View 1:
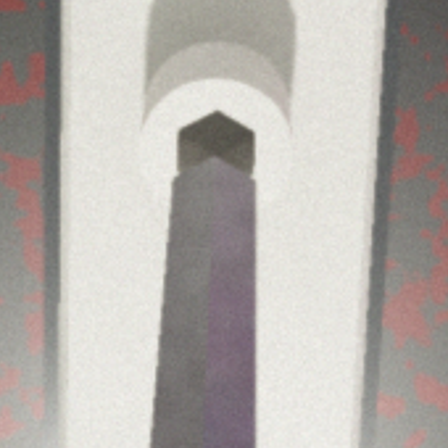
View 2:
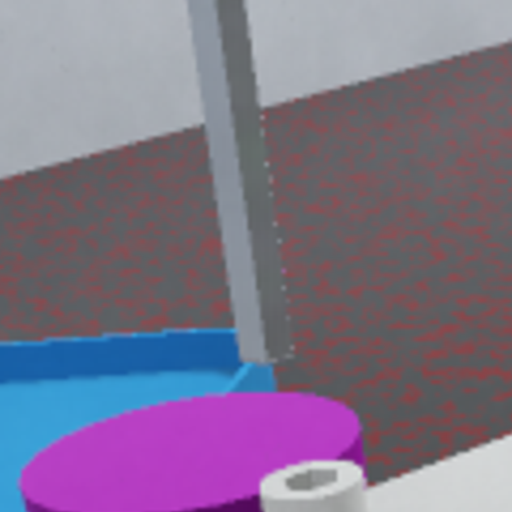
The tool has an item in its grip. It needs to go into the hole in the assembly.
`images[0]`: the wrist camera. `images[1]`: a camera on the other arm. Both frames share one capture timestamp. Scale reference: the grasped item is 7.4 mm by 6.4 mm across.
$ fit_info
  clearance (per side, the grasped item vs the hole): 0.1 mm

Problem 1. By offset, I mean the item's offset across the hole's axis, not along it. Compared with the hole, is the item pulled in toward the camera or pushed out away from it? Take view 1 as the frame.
Pulled in
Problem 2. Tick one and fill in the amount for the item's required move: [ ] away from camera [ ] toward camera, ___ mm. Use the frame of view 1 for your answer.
Away from camera, 2.9 mm
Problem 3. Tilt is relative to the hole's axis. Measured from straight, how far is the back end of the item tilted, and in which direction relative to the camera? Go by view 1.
2°, away from the camera
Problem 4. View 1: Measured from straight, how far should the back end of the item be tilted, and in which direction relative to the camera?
2°, toward the camera
